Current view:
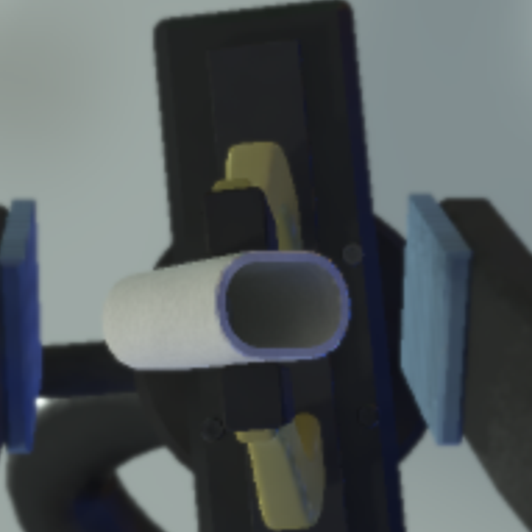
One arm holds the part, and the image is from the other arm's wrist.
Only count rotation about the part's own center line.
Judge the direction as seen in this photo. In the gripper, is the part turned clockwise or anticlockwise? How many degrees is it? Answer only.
Clockwise, 2°
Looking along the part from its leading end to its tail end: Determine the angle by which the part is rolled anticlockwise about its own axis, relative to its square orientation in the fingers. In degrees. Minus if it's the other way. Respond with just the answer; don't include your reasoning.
-2
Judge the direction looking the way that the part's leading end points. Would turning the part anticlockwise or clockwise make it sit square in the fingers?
Clockwise
